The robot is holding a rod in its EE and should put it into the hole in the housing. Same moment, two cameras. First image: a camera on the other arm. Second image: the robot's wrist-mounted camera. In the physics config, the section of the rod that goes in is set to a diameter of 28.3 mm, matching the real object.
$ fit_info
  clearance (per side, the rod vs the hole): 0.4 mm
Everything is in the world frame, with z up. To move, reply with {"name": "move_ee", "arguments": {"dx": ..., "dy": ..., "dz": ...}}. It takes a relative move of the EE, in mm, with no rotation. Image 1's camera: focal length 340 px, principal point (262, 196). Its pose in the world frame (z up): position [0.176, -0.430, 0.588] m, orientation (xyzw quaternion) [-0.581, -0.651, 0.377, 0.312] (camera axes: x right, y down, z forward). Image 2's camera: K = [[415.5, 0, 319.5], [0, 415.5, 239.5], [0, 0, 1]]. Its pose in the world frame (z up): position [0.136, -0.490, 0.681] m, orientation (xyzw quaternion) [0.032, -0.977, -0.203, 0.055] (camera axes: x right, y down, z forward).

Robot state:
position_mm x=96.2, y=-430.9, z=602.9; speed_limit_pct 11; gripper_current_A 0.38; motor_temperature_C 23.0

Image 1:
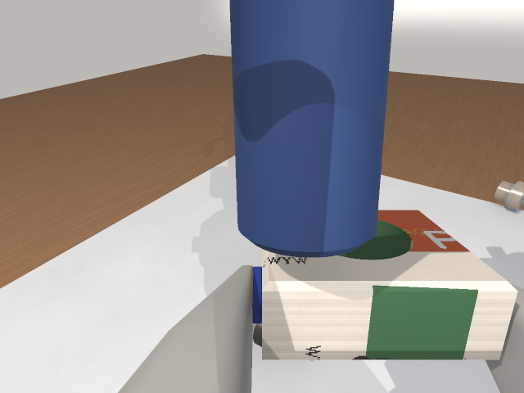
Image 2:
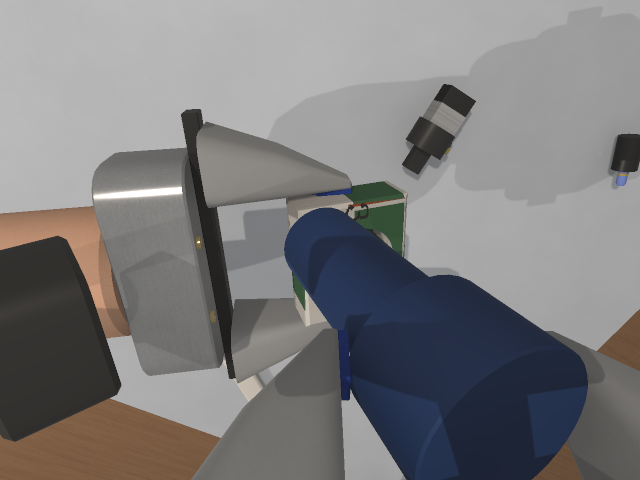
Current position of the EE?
x=96.2, y=-430.9, z=602.9
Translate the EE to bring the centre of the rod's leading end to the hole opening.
{"name": "move_ee", "arguments": {"dx": -20.0, "dy": 14.1, "dz": -14.9}}
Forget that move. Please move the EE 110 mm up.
{"name": "move_ee", "arguments": {"dx": 0.0, "dy": 0.0, "dz": 110.0}}
